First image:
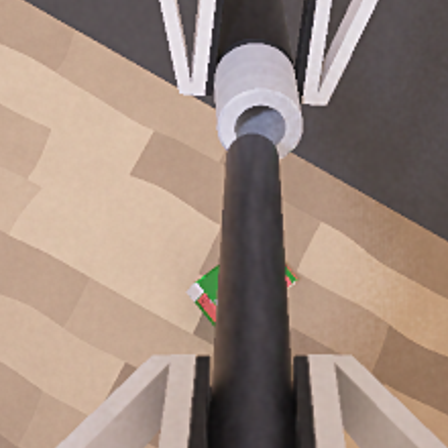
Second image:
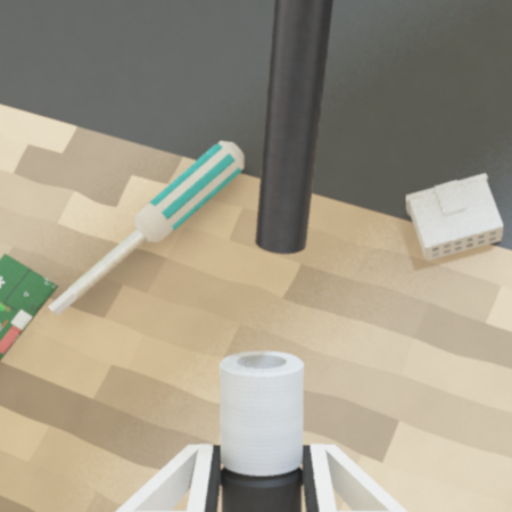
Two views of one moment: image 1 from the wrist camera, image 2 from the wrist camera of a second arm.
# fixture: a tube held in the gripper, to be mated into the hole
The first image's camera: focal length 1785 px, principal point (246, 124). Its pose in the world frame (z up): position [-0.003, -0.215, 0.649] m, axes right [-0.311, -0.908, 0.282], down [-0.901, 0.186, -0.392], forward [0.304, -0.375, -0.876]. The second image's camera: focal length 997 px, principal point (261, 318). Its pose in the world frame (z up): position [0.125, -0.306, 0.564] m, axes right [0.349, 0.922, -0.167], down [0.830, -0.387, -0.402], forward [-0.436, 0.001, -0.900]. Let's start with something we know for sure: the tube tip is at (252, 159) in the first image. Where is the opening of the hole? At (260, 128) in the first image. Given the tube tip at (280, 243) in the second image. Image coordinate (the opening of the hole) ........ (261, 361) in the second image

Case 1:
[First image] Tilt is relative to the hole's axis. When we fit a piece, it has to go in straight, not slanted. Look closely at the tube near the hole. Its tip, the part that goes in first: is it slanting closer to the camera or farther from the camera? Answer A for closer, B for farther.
B

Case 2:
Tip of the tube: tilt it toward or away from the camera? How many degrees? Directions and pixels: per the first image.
Toward, 16°

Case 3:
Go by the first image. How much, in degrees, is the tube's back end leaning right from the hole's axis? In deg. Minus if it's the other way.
-1

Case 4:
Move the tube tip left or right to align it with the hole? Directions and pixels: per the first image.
right

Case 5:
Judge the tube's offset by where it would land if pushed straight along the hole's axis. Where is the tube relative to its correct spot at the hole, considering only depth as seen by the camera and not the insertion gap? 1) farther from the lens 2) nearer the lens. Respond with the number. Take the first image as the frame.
2

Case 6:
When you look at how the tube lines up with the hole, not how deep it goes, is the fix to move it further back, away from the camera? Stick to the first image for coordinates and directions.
Yes
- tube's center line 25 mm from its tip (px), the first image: (252, 211)
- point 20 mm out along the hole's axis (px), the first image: (268, 202)
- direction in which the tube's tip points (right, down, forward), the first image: [0.00, -0.22, 0.98]
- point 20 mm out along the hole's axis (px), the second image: (261, 219)
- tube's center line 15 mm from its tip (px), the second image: (291, 133)
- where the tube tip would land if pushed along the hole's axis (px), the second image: (280, 371)
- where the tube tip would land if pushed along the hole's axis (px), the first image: (245, 96)
